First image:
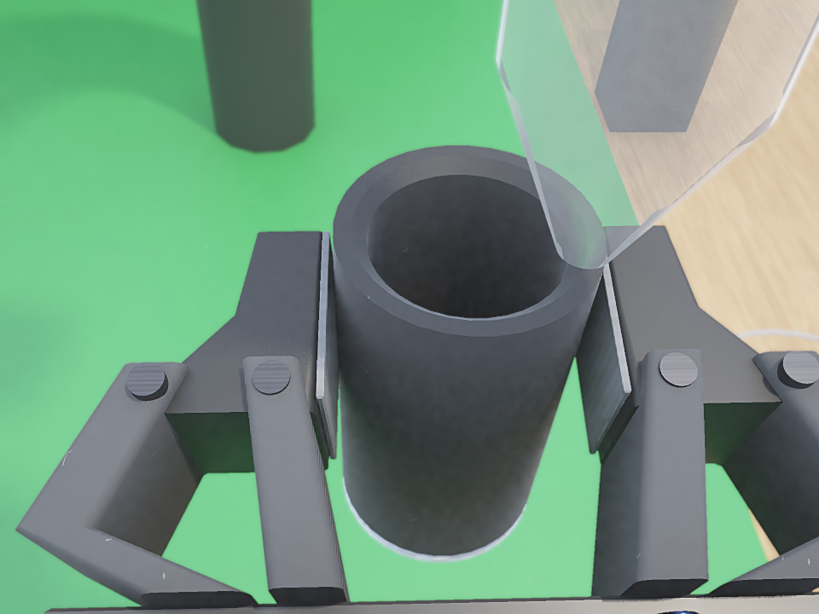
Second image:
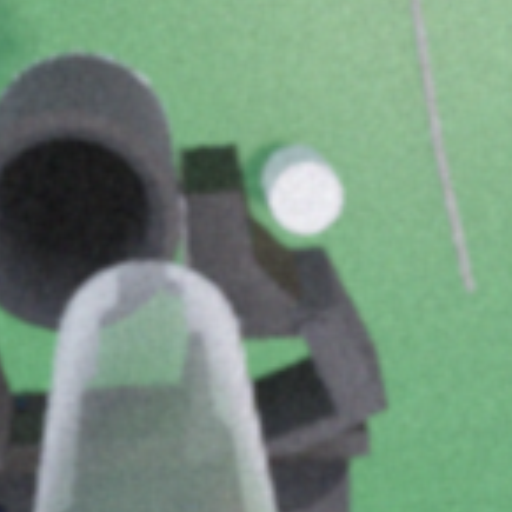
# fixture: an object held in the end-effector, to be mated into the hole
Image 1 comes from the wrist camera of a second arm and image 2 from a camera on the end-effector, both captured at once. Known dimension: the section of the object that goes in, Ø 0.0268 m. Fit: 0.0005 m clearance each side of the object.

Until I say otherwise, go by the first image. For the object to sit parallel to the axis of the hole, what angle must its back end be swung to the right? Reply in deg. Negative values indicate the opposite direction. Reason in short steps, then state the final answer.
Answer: Tip at [584, 248]
20 mm back along its center line: [626, 104]
If it were straight, that would be at [626, 104]
The difference has a component of 0.0 px to the left
At about 10.32 px/mm, that's 0.0 / 10.32 = 0.0 mm
Its back end leans asin(0.0 / 20) = 0° that way
So: 0
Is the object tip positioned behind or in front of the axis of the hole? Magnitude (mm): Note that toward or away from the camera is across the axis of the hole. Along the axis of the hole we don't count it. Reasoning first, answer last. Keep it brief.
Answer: The first image: tip at [584, 248], hole at [469, 229]
The second image: tip at [146, 304], hole at [68, 224]
Let g be the gap along the axis, d the offset away from the first image's camera, and s the offset to the right in the first image
s ≈ 14.5 mm
In the first image it looks -0.4 mm out along the axis: 0.73 g + 0.68 d - 0.06 s = -0.4
In the second image it looks 10.9 mm out along the axis: 0.24 g - 0.97 d + 0.04 s = 10.9
Solving: g = 8.6 mm, d = -8.5 mm
So: in front, 8.5 mm
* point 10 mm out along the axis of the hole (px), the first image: [477, 172]
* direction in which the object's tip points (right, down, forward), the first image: [-0.04, 0.65, 0.76]
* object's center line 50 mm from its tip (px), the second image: [150, 410]
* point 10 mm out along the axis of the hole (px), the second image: [66, 239]
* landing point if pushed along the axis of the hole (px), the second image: [146, 289]
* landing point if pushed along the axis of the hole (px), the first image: [570, 296]
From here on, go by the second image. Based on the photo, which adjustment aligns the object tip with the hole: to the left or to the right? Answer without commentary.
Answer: left
